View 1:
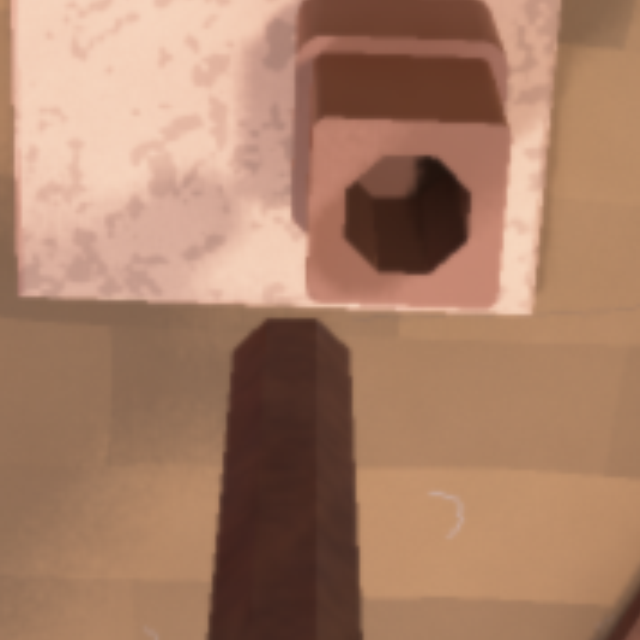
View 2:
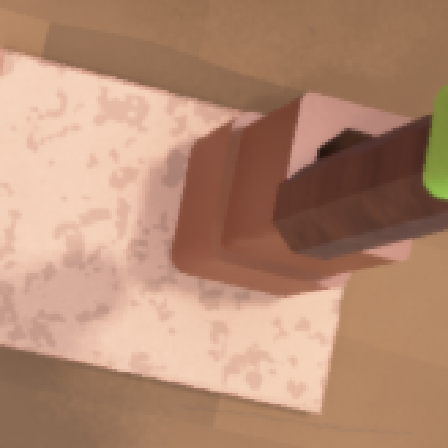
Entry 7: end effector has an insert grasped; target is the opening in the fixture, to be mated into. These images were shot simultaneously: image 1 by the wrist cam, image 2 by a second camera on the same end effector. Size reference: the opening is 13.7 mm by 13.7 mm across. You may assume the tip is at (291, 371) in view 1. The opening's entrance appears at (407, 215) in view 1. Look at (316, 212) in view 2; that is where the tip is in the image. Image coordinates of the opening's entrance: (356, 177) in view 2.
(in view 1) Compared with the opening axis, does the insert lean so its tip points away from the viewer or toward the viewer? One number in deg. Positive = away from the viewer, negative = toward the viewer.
-0.1

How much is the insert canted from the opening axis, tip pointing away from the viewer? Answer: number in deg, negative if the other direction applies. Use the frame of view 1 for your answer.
-0.1

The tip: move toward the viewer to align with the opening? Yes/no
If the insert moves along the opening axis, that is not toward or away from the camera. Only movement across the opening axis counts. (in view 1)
Yes

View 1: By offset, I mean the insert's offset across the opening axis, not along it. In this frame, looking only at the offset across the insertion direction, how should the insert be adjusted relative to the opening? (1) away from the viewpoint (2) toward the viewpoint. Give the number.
2

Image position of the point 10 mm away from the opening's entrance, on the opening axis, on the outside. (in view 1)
(411, 248)

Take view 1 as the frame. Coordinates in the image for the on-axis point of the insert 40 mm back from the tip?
(287, 573)

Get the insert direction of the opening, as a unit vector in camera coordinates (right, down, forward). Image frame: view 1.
[0.00, -0.41, 0.91]

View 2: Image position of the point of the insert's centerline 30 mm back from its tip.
(417, 179)

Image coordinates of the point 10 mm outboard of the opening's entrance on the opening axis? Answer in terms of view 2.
(385, 166)

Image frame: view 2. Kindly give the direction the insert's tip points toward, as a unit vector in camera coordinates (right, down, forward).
[-0.22, 0.00, 0.98]

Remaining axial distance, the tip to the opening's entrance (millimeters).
19 mm

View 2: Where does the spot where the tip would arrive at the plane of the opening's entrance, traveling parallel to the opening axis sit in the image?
(267, 228)

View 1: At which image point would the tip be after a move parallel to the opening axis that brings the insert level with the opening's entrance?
(293, 301)
